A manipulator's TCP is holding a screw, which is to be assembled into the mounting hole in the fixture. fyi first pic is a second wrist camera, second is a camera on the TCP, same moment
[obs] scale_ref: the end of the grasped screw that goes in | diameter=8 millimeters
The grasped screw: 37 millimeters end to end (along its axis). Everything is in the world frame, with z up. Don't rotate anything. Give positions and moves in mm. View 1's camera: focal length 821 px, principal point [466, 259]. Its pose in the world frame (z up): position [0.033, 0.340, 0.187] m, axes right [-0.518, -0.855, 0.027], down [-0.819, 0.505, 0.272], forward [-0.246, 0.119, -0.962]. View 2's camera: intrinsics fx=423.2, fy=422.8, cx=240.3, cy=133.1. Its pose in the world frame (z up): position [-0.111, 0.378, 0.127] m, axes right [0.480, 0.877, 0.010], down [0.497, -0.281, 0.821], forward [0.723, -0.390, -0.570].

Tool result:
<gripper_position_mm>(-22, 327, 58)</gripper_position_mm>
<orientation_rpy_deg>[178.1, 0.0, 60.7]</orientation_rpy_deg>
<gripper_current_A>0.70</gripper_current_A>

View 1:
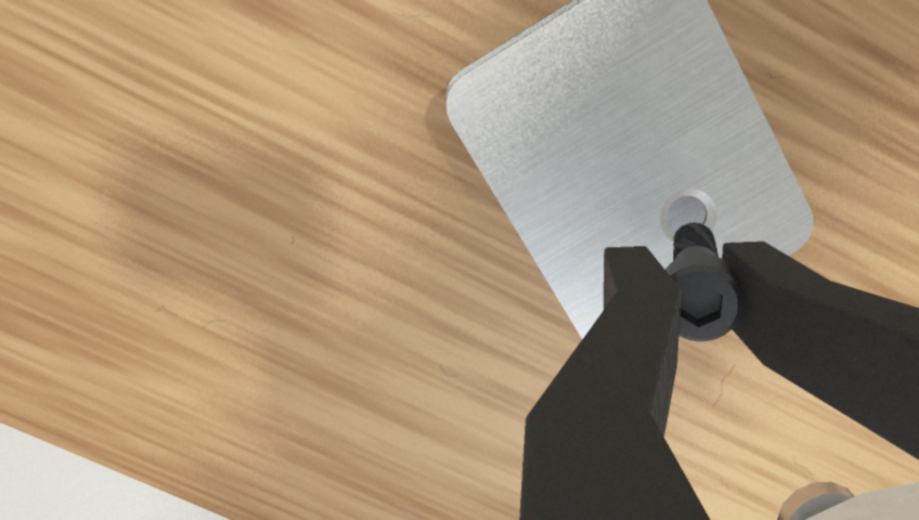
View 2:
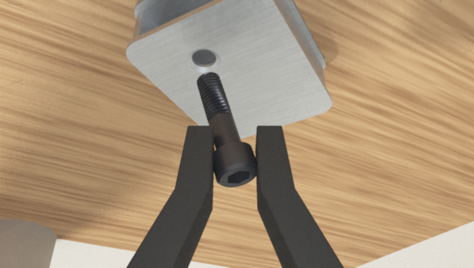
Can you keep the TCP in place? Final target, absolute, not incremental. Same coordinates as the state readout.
(-22, 327, 58)
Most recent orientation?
[178.1, 0.0, 60.7]
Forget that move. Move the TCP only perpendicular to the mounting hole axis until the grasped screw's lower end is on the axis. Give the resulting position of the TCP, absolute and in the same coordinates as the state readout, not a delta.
(-21, 324, 58)
